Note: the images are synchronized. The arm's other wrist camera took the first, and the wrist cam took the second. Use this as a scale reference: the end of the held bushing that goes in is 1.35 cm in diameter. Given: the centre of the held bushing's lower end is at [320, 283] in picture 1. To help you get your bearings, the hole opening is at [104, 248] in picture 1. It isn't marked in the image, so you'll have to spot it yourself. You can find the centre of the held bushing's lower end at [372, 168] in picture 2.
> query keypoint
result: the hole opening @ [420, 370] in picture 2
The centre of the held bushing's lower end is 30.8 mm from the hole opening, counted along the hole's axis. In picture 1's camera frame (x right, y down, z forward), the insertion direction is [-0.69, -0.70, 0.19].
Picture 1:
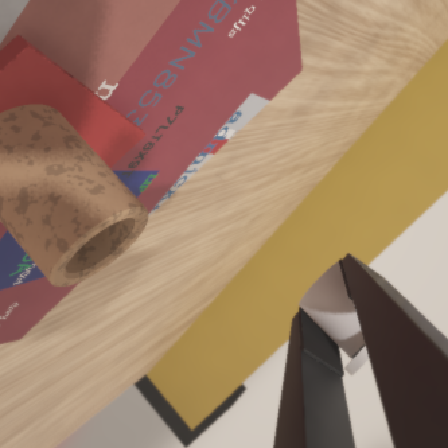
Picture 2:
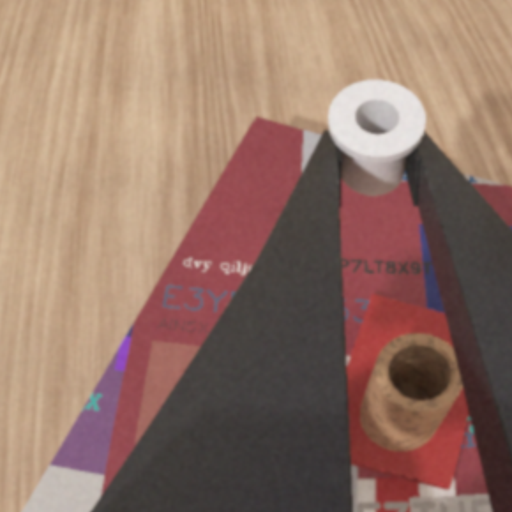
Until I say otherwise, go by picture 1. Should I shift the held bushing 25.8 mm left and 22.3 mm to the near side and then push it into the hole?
Not yet. Tilt the held bushing's rear end 10° to the far side, pivoting on its leading end. Then make that move, and guide it straight in.
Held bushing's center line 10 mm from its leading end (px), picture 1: [354, 316]
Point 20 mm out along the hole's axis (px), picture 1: [179, 335]
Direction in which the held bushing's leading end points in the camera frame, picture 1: [-0.69, -0.63, 0.34]
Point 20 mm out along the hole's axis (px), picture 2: [440, 327]
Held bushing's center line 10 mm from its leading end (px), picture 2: [374, 139]
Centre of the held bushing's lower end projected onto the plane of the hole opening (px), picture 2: [355, 253]
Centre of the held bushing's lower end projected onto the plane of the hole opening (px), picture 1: [226, 185]
